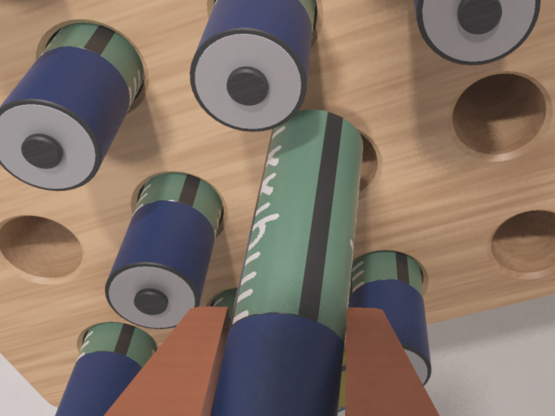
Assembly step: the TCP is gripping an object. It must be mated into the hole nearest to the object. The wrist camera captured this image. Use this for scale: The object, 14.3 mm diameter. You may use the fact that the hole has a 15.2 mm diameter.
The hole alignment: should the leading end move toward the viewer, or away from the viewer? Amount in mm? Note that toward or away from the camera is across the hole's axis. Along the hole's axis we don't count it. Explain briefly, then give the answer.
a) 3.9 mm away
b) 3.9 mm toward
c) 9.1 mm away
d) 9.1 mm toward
Leading end at (317,142), hole at (332,166)
Gap along the axis ≈ 6.9 mm
Pushed straight in, it lands at (318,118)
Its miss has a component of 46.6 px toward the viewer
Scale that way ≈ 5.1 px/mm
Offset = 46.6 / 5.1 = 9.1 mm
Answer: c

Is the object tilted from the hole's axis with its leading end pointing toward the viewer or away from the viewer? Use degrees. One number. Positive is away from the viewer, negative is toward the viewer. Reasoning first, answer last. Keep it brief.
Leading end at (317,142)
30 mm back along its center line: (290,311)
If it were straight, that would be at (307,276)
The difference has a component of 40.0 px away from the viewer
At about 5.82 px/mm, that's 40.0 / 5.82 = 6.9 mm
Its back end leans asin(6.9 / 30) = 13° that way, so its leading end points toward the viewer
Answer: -13

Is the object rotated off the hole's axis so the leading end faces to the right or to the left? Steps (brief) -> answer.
Leading end at (317,142)
30 mm back along its center line: (290,311)
If it were straight, that would be at (307,276)
The difference has a component of 15.6 px to the left
At about 8.13 px/mm, that's 15.6 / 8.13 = 1.9 mm
Its back end leans asin(1.9 / 30) = 4° that way, so its leading end points to the right
Answer: right

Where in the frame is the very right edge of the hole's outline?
(377,168)

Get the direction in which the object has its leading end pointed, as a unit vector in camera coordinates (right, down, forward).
[0.07, -0.76, 0.65]

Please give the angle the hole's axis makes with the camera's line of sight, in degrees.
35°

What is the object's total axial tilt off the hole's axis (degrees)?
14°
